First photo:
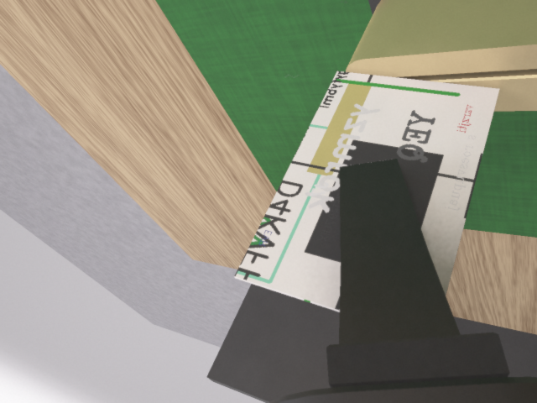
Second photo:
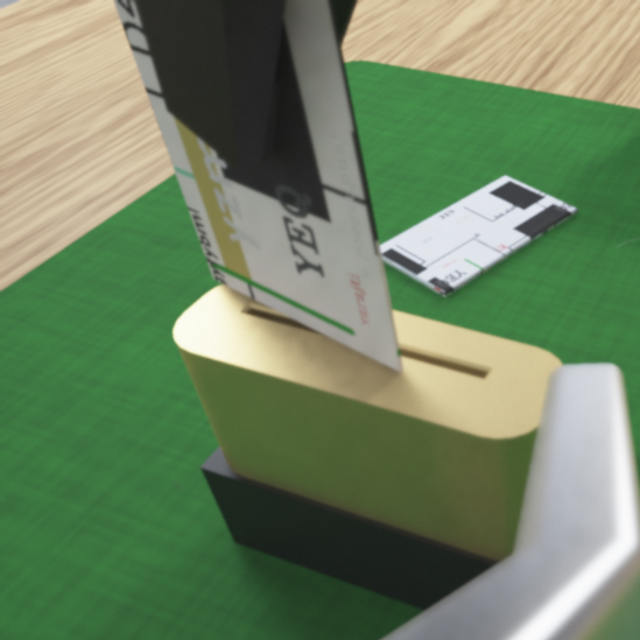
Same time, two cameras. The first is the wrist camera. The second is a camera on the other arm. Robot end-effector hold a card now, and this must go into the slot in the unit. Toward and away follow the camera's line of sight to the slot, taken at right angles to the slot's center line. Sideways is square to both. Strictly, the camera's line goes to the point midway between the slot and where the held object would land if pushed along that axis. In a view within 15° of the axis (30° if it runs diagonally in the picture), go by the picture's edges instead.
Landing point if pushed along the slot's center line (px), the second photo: [303, 322]
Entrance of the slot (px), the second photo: [361, 339]
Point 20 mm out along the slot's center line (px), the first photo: [441, 122]
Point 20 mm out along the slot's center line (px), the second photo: [343, 257]
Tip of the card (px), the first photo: [413, 79]
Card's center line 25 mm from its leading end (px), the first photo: [392, 133]
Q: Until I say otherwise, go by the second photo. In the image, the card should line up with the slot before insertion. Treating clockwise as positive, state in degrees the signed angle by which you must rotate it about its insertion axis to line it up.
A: -12°
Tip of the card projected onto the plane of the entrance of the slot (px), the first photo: [413, 79]
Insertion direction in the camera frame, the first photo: [0.40, -0.79, 0.46]
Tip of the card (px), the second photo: [303, 322]
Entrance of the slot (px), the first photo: [455, 77]
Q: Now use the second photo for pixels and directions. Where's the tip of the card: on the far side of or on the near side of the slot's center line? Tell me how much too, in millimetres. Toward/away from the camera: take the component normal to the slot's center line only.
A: 9.4 mm to the far side
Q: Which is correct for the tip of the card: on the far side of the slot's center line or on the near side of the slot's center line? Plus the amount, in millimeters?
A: 9.4 mm to the far side
